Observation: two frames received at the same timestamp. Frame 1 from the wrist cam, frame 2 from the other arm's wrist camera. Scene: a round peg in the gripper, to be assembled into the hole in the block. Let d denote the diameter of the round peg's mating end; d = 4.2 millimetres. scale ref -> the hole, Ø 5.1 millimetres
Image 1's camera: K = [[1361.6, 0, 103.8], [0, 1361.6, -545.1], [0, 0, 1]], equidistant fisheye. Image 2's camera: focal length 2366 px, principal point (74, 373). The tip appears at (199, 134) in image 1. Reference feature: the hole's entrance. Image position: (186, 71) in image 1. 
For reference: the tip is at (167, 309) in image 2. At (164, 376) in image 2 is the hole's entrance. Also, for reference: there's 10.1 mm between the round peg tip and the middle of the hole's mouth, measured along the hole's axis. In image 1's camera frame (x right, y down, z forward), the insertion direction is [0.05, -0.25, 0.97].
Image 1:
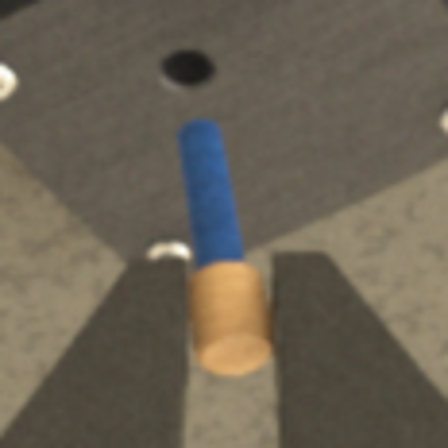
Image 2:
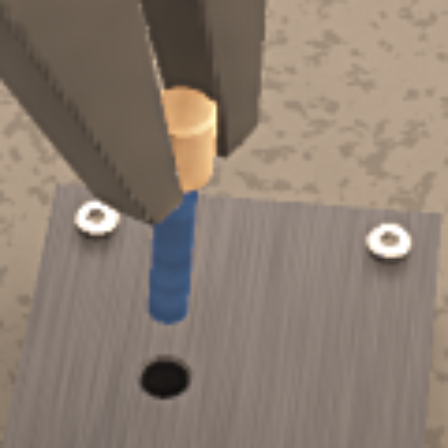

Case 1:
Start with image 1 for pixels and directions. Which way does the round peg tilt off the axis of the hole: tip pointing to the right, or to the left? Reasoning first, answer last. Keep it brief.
Tip at (199, 134)
20 mm back along its center line: (224, 287)
If it were straight, that would be at (199, 288)
The difference has a component of 25.8 px to the right
At about 11.88 px/mm, that's 25.8 / 11.88 = 2.2 mm
Its tail end leans asin(2.2 / 20) = 6° that way, so its tip points to the left
Answer: Left
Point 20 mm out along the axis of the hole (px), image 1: (185, 208)
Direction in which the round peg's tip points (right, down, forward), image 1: [-0.05, -0.25, 0.97]
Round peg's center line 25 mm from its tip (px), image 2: (180, 129)
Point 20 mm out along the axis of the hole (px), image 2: (159, 256)
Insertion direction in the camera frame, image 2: [0.05, 0.60, 0.80]
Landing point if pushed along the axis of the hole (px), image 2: (170, 368)
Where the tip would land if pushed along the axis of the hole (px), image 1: (198, 69)
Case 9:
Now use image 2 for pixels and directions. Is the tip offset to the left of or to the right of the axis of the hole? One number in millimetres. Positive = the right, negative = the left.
0.6
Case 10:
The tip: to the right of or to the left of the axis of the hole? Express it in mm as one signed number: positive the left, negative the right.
-0.6
